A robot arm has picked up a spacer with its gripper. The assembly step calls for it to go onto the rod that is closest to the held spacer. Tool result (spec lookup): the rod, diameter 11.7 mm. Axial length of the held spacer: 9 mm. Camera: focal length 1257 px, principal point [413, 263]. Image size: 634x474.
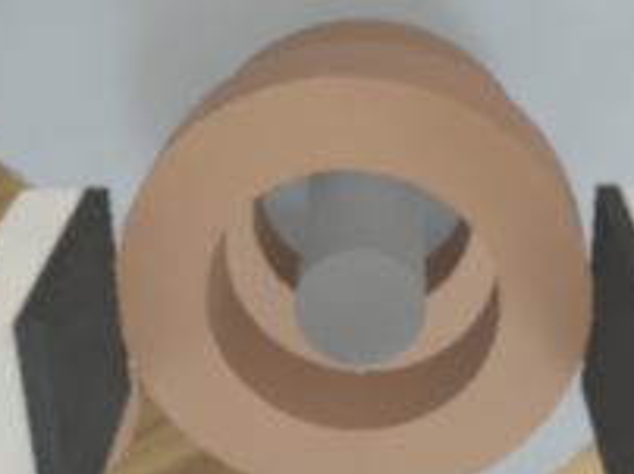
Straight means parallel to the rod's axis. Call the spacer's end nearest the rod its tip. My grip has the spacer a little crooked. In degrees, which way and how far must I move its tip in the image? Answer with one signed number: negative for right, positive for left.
3°

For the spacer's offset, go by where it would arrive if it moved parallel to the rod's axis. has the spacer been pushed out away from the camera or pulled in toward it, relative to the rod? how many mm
pulled in toward the camera, 7.1 mm

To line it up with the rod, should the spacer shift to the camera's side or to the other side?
the other side
